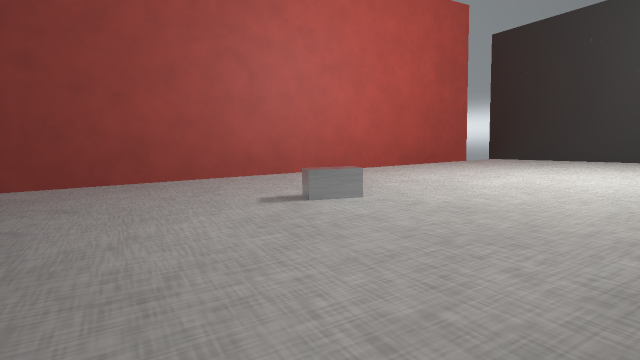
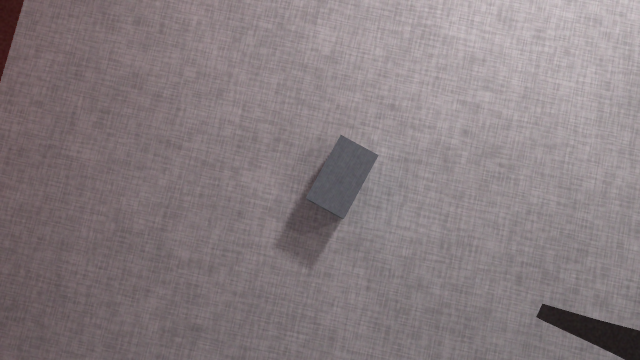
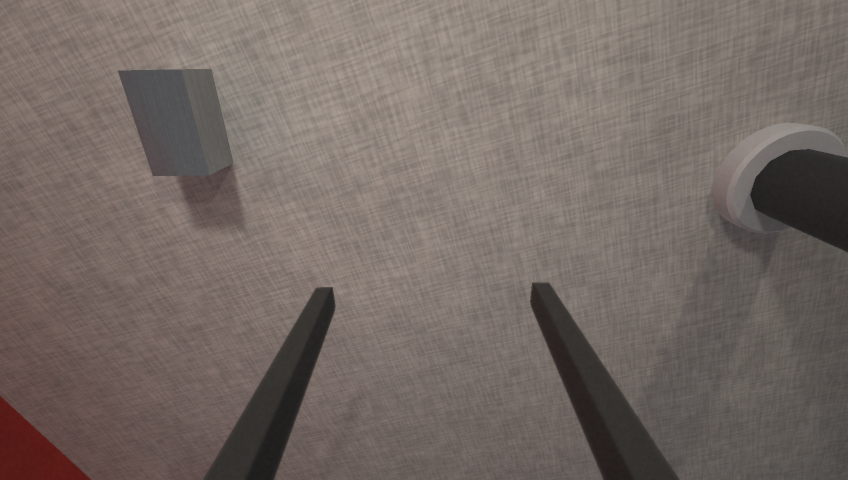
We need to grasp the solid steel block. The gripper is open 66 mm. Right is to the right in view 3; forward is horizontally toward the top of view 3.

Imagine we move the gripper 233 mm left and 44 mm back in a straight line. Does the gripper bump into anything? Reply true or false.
false
